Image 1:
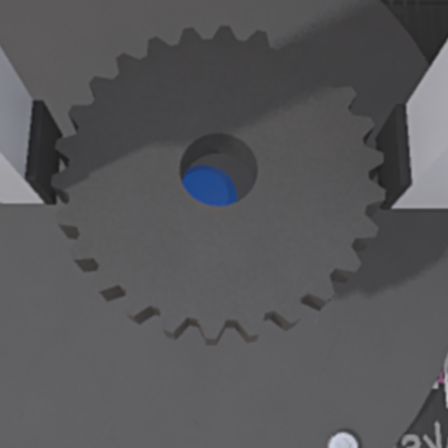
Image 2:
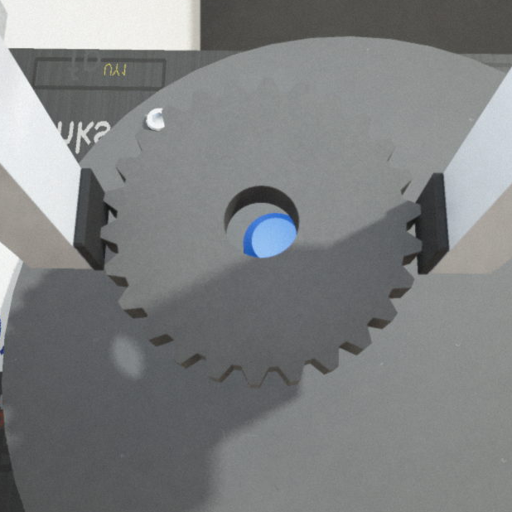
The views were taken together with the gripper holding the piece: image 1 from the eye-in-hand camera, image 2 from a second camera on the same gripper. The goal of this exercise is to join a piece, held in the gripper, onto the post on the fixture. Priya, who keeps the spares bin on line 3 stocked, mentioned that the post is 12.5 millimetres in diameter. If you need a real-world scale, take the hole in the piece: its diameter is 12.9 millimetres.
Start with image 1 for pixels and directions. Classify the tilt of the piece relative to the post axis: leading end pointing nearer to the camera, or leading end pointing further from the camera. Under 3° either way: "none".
none
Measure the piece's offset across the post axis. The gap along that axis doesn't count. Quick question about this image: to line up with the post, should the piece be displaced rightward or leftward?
It should be displaced leftward.
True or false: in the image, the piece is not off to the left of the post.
True
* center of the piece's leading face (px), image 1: [218, 187]
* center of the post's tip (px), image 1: [202, 194]
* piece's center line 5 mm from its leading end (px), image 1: [218, 177]
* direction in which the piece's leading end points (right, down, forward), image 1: [0.00, 0.34, 0.94]
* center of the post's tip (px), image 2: [276, 240]
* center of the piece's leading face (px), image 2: [261, 236]
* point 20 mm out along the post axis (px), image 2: [279, 200]
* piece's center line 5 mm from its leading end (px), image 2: [261, 227]
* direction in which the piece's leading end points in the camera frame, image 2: [0.00, 0.26, 0.96]
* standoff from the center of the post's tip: 3.5 mm
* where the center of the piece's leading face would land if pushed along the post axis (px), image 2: [261, 242]
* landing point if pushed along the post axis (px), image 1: [218, 192]
